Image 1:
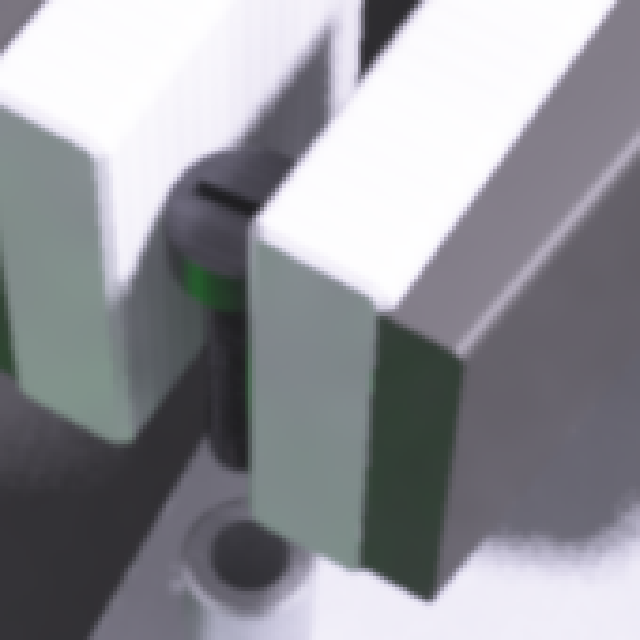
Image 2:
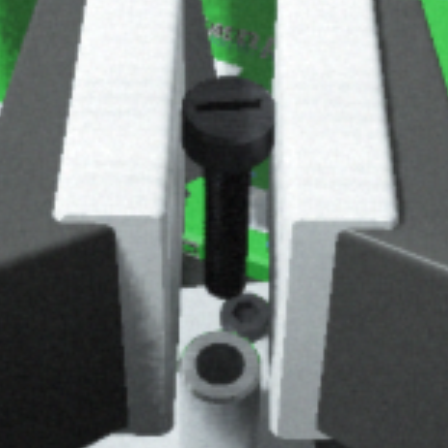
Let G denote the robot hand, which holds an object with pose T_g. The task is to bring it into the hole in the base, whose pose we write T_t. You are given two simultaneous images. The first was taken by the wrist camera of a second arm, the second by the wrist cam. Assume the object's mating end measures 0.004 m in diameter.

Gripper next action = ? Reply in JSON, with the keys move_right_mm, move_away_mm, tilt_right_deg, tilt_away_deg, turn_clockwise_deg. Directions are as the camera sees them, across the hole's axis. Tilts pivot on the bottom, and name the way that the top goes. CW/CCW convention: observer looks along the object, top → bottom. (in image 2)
{"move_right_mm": -0.3, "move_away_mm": -0.1, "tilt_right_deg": 0, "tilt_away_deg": 0, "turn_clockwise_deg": 0}
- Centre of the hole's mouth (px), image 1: [249, 554]
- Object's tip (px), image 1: [244, 443]
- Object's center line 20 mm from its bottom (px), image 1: [243, 230]
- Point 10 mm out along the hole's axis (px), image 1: [250, 468]
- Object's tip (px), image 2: [225, 282]
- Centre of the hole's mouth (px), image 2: [220, 364]
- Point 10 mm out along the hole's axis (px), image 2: [221, 300]
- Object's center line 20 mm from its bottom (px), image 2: [228, 124]
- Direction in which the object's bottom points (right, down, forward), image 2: [-0.01, 0.76, 0.65]
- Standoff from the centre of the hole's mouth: 12.5 mm
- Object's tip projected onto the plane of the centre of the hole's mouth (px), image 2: [223, 363]
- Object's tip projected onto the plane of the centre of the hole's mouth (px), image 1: [244, 553]
